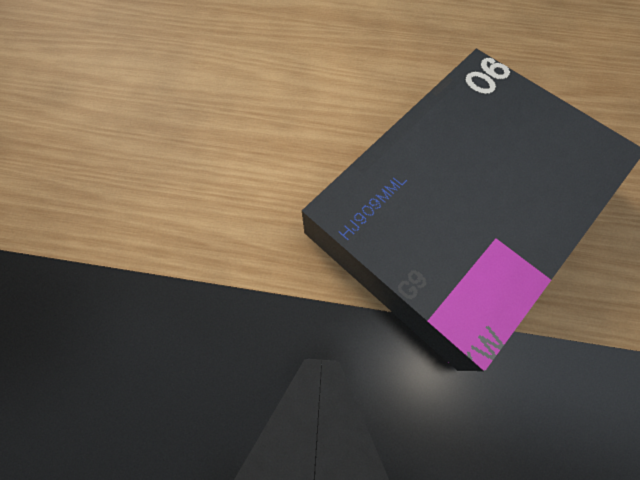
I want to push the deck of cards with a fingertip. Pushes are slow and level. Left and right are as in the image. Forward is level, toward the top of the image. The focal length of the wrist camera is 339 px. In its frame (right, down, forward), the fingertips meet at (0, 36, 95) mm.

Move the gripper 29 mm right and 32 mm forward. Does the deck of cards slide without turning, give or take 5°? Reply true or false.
true
